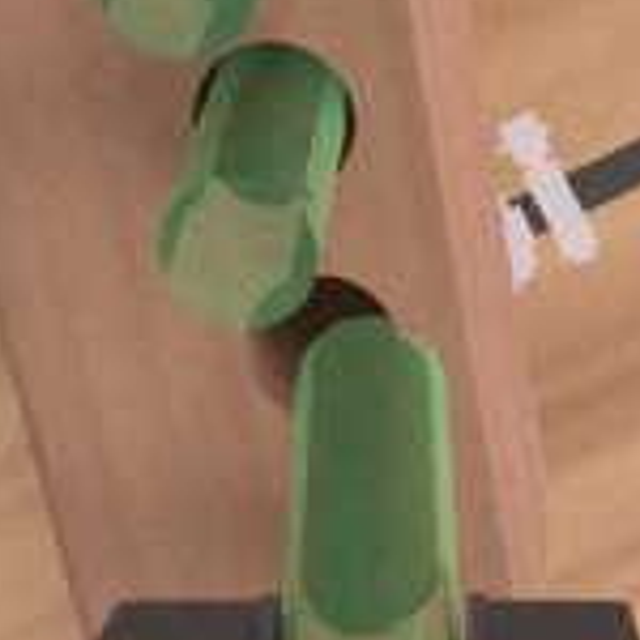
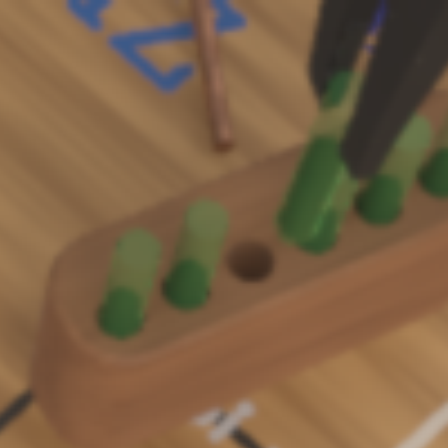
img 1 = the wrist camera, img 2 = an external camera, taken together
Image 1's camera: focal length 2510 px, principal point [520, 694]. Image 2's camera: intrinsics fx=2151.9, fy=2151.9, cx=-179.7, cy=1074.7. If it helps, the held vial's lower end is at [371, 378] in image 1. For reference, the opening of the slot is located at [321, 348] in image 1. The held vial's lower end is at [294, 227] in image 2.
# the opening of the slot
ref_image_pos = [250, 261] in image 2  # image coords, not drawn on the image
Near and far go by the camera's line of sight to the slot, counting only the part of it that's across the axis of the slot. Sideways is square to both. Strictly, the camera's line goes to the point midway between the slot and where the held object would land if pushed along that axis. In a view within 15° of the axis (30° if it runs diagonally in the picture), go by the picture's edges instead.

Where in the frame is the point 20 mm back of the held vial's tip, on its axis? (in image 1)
[371, 535]
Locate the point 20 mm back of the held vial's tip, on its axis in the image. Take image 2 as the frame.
[321, 164]
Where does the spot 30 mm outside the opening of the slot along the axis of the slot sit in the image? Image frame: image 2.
[284, 163]
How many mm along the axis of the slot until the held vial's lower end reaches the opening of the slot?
14.7 mm
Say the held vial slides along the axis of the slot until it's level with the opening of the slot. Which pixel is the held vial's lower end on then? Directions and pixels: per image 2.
[277, 272]
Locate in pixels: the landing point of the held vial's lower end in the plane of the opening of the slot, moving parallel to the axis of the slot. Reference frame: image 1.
[383, 284]
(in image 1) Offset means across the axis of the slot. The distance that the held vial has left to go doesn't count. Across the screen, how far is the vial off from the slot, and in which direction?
3.3 mm to the right
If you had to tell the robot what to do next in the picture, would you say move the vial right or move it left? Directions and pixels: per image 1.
I'd say move it left.
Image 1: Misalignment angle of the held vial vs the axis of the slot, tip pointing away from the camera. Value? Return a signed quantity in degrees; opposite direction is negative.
1
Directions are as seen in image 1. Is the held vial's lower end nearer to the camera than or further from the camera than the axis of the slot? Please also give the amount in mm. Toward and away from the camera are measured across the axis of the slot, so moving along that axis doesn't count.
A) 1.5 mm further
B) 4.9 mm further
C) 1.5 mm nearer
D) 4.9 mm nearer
D
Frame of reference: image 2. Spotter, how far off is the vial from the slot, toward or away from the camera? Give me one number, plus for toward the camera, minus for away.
+0.6 mm
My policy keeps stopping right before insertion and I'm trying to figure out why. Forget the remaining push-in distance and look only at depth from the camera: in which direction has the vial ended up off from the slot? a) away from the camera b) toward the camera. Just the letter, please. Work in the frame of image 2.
b
